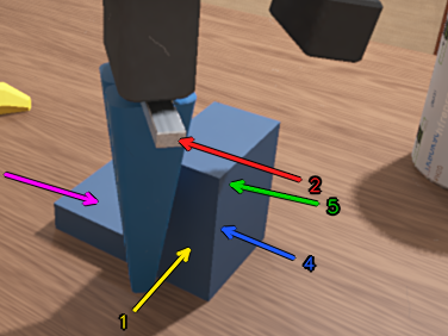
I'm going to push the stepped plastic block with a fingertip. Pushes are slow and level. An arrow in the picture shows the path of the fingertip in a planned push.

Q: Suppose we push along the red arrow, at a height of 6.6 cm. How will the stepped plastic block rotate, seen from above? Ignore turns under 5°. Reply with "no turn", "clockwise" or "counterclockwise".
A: clockwise
